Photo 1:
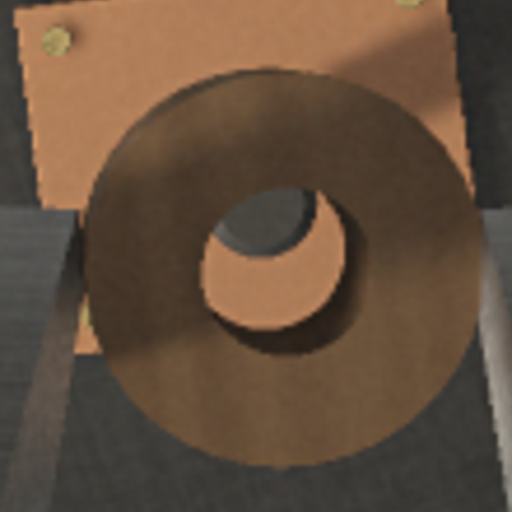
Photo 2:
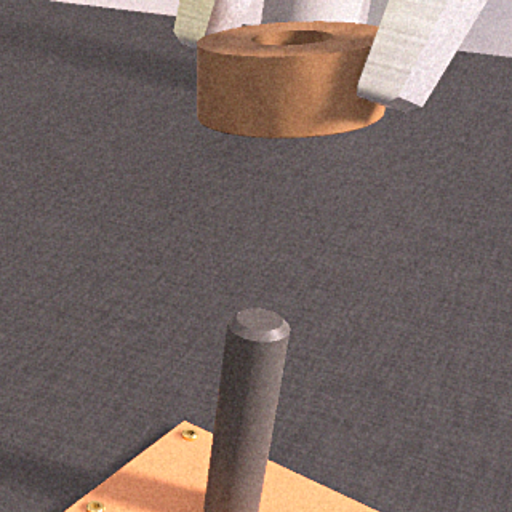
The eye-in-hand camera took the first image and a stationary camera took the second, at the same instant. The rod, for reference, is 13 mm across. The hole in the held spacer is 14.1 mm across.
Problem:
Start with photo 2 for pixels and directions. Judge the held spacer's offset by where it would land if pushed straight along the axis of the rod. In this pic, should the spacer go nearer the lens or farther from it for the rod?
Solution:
Farther

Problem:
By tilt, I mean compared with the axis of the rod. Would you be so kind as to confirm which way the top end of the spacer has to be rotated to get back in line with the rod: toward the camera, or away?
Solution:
Toward

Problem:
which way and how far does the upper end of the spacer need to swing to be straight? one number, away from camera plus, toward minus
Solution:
-2°

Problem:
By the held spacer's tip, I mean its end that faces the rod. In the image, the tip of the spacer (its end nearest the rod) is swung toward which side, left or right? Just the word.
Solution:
right

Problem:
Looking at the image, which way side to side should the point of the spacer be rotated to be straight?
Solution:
Left

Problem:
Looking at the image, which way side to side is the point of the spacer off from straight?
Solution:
Right
